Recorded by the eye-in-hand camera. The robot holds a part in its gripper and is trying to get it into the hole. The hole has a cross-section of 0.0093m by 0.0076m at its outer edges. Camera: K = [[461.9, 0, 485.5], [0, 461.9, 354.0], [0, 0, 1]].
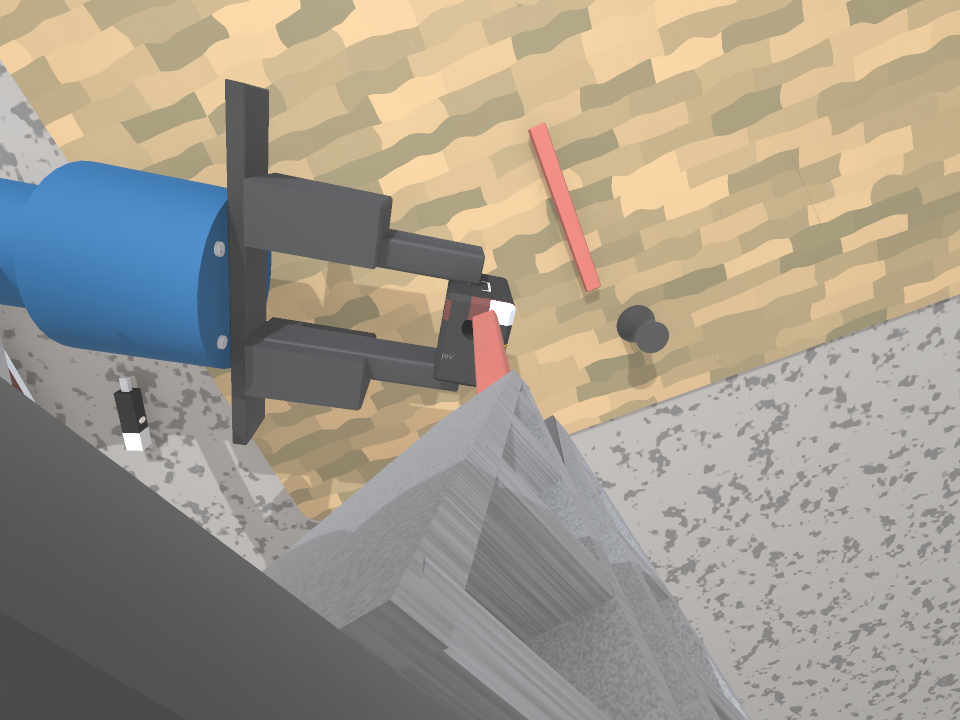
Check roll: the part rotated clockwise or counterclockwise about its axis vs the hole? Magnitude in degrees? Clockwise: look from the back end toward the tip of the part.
32° counterclockwise
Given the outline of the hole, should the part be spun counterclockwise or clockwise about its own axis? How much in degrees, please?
32° clockwise
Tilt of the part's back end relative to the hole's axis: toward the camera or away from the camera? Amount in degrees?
3° toward
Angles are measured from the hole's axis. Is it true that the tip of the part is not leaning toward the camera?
Yes
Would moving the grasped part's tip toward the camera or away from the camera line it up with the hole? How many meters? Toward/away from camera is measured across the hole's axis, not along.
0.009 m away
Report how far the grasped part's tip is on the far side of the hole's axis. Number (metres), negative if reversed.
-0.009
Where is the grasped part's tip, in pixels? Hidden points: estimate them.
(485, 319)
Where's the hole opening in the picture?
(474, 328)
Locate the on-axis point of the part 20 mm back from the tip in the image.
(488, 340)
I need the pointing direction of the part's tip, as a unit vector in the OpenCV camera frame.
[-0.04, -0.37, 0.93]
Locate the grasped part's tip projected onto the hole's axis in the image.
(475, 344)
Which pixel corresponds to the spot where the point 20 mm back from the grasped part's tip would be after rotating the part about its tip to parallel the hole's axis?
(487, 344)
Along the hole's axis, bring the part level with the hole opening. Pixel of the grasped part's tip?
(483, 305)
